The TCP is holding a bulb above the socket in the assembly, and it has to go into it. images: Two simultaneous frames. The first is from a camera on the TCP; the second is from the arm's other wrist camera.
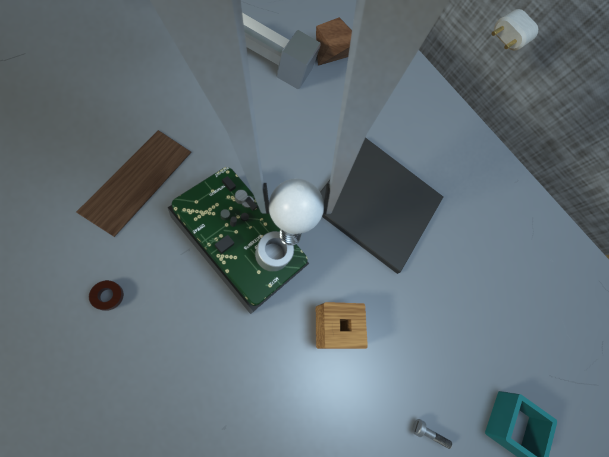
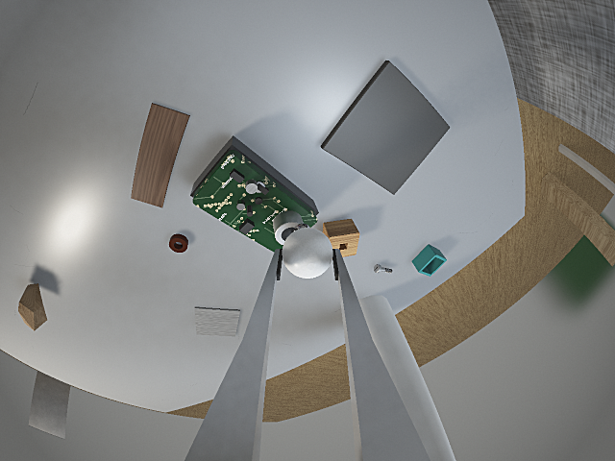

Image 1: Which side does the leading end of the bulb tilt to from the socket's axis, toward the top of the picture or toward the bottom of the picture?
Down

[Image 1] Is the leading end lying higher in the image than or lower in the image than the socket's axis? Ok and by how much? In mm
Higher, 5.8 mm

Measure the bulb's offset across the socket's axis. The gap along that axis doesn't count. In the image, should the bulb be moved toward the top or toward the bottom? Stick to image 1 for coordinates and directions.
Bottom

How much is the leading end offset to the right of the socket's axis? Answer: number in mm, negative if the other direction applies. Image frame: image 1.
6.7

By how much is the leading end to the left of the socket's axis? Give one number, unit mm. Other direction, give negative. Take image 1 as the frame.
-6.7
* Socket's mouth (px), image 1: (276, 248)
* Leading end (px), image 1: (289, 237)
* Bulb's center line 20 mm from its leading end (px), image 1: (294, 215)
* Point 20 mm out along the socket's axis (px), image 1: (282, 238)
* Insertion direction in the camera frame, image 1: [-0.24, 0.32, 0.92]
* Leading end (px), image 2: (301, 231)
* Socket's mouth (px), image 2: (290, 234)
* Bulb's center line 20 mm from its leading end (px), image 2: (305, 246)
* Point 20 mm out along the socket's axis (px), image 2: (296, 256)
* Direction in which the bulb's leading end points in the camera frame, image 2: [-0.13, -0.41, 0.90]
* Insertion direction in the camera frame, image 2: [-0.21, -0.64, 0.74]
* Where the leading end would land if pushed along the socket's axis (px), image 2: (300, 226)
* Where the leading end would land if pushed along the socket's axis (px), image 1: (288, 239)

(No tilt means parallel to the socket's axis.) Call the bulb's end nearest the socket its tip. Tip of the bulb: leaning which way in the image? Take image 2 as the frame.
Right

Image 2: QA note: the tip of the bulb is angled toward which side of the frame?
Right
